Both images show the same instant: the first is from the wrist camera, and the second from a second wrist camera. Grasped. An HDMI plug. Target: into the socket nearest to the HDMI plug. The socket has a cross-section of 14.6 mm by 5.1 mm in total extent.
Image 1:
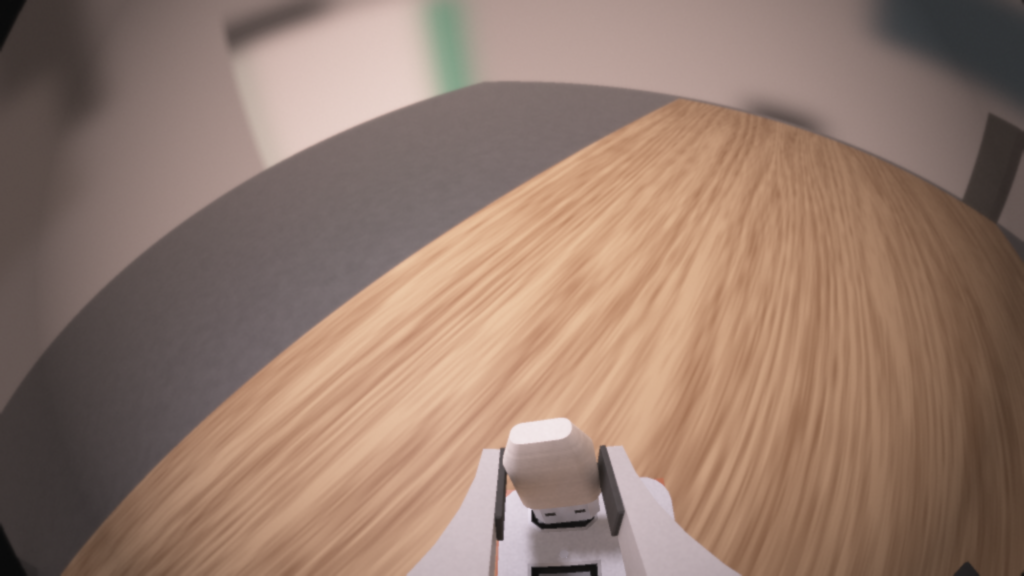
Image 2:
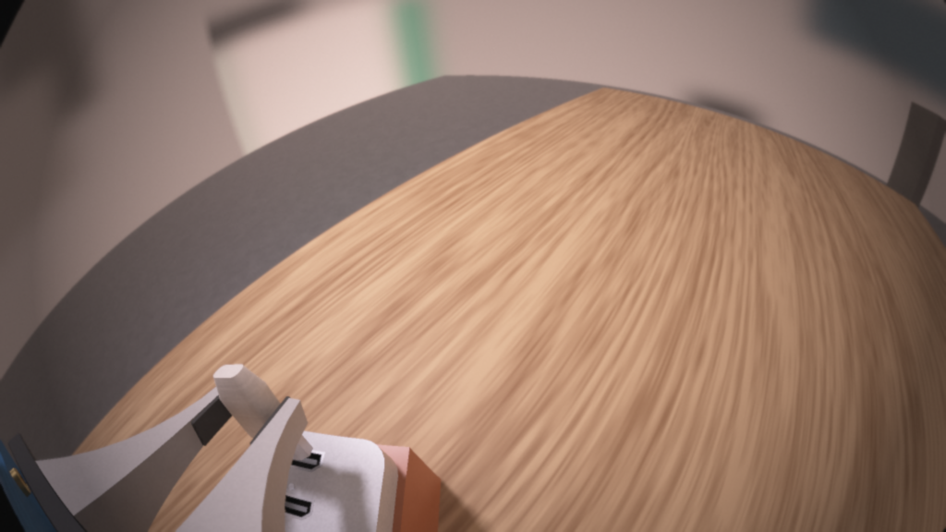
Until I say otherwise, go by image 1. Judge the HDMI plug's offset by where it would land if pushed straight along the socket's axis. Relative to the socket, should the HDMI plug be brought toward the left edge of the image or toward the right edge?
It should be brought toward the left edge.
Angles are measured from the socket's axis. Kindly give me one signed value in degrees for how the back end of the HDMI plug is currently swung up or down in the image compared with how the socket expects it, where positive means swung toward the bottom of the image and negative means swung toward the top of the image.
-17°
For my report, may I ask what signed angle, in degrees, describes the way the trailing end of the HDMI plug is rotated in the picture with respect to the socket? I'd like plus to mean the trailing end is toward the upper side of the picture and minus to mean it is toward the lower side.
+17°
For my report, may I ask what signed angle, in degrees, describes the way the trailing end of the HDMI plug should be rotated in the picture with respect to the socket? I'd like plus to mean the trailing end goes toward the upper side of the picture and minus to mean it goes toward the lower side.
-17°
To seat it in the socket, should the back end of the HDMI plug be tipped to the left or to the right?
right
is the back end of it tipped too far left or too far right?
left
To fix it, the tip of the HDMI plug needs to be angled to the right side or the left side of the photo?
It needs to be angled to the left side.
